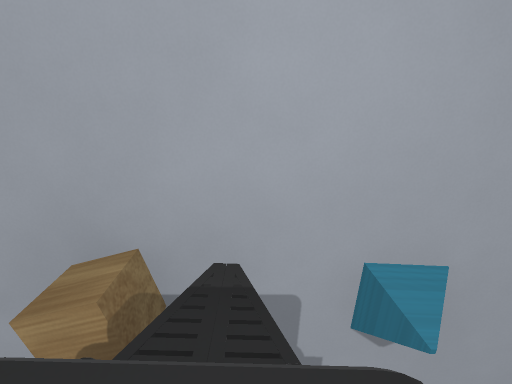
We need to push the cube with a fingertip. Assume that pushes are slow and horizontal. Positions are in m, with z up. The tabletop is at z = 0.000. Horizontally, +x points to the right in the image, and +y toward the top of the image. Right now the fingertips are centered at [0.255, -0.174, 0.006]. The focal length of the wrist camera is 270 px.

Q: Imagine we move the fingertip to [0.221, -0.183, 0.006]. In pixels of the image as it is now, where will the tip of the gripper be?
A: [138, 291]

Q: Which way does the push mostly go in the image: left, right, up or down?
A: left

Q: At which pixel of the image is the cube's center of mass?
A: [101, 313]

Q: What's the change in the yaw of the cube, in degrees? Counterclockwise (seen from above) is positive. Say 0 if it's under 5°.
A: 0
